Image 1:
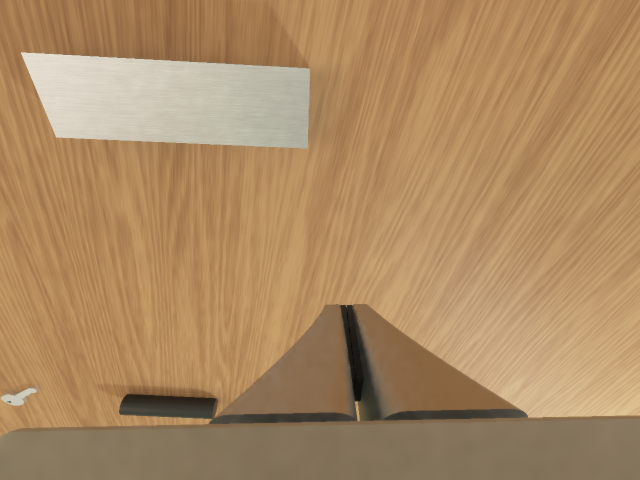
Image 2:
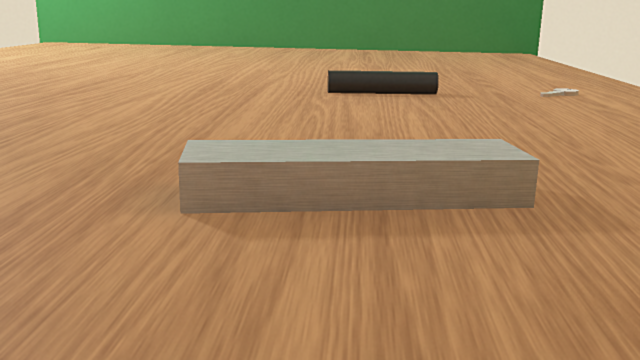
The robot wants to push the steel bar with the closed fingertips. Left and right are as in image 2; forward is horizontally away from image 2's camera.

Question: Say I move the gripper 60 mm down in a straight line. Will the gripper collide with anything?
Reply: No
